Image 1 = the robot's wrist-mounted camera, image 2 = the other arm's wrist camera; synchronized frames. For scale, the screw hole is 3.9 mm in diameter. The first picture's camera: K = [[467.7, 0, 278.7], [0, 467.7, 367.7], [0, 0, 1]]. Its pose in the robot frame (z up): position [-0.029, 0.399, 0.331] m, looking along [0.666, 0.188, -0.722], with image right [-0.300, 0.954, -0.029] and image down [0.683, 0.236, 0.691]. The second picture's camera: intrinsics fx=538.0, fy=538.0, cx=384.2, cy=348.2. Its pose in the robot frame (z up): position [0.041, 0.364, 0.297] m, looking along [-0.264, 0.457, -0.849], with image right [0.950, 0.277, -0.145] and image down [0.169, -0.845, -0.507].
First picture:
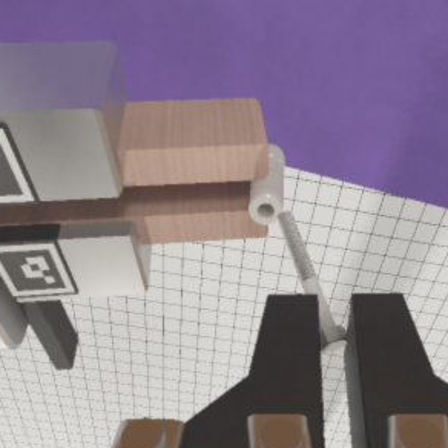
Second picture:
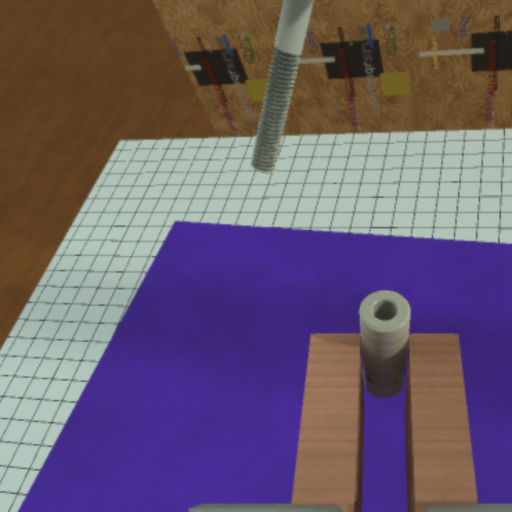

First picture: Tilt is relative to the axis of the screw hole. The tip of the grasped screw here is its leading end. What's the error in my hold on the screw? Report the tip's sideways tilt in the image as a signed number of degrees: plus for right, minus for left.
-20°
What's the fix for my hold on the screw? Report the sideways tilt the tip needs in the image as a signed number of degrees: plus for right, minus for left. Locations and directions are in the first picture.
20°
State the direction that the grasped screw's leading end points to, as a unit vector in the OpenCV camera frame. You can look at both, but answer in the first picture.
[-0.31, -0.91, 0.28]
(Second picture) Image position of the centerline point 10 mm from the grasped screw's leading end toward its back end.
(280, 83)
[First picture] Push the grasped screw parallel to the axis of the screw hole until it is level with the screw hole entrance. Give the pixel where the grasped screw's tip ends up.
(285, 146)
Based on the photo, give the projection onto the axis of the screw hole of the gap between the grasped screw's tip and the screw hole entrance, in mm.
23.7
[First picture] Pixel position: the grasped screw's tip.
(284, 215)
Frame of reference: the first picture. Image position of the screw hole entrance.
(265, 210)
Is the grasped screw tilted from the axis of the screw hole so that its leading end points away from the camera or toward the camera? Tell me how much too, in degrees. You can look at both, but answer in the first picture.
20° toward
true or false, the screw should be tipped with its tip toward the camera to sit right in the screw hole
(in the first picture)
false
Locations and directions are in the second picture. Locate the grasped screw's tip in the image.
(262, 168)
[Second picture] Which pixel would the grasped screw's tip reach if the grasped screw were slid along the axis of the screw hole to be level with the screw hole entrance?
(290, 288)
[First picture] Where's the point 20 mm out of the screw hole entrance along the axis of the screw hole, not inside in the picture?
(262, 268)
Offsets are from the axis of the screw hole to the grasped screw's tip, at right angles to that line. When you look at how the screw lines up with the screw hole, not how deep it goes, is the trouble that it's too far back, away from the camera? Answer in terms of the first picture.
No
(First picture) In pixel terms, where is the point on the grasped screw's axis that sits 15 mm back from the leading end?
(312, 289)
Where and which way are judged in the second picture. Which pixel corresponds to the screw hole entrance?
(384, 309)
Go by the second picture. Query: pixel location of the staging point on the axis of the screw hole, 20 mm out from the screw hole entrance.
(385, 214)
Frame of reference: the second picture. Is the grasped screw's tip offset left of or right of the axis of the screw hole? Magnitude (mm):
14.3 mm left
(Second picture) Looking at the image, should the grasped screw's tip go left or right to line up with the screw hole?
right
